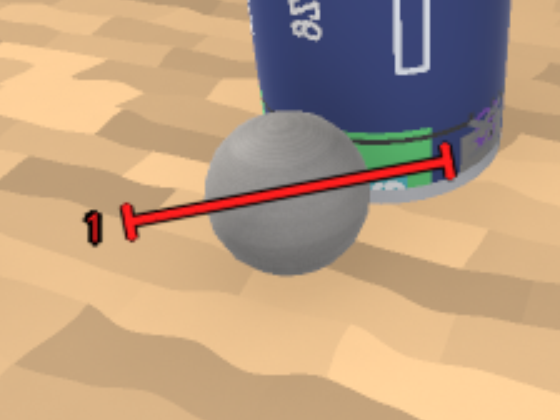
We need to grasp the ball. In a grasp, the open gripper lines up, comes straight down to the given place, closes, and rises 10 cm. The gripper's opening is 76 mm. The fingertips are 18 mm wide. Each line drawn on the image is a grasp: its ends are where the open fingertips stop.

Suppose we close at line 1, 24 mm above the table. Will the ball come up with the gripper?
Yes.
